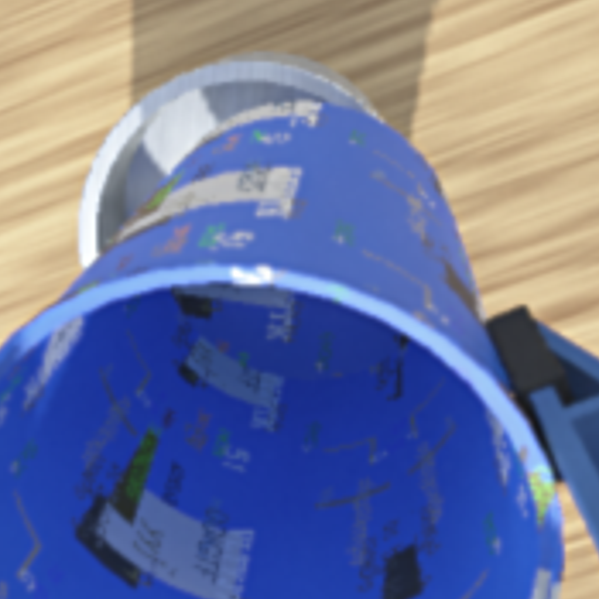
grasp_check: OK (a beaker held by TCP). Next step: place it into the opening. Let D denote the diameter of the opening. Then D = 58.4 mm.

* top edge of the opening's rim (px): (249, 80)
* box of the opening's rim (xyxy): [95, 80, 404, 387]
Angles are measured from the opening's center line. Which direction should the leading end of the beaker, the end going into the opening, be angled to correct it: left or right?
left
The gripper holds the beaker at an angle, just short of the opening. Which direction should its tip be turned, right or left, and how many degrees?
Left, 4 degrees
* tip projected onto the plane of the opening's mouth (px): (304, 238)
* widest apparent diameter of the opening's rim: 310 px
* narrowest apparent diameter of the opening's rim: 305 px
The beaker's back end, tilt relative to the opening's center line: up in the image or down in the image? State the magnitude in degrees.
down, 13 deg
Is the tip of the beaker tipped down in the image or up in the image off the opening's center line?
up
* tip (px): (303, 249)
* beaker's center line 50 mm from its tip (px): (275, 381)
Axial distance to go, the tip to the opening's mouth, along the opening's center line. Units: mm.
Can't tell exactly when looking along the axis: about 8 to 33 mm. A side view would settle it.
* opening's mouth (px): (248, 238)
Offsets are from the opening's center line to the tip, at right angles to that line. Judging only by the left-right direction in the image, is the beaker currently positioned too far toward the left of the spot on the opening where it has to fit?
No
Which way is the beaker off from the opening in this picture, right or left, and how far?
Right, 10.5 mm
